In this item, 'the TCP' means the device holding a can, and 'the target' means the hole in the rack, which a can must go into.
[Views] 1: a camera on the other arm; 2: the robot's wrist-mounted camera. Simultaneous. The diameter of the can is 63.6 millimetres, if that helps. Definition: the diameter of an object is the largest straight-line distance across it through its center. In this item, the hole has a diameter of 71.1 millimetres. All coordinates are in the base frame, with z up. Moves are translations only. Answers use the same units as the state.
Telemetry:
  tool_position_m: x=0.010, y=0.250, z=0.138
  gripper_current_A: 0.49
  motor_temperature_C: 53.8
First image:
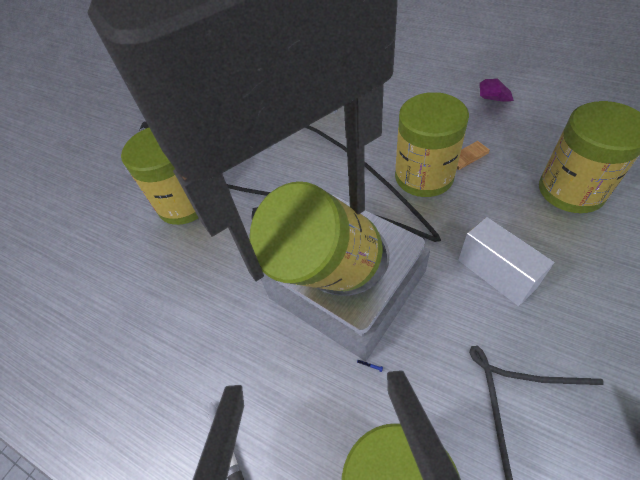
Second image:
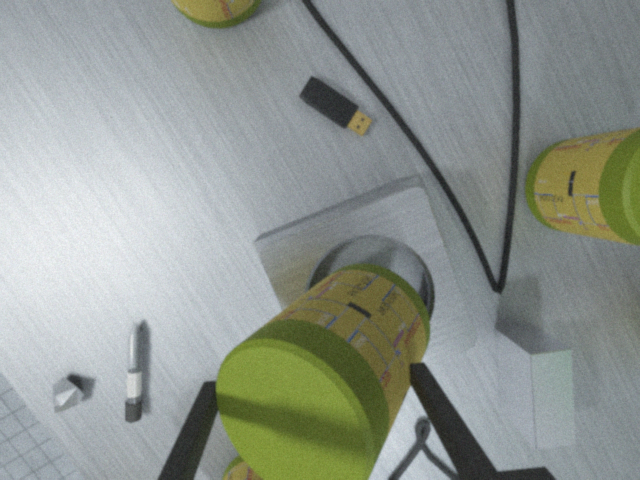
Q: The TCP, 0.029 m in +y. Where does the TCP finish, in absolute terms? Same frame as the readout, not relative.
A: x=0.010, y=0.279, z=0.138
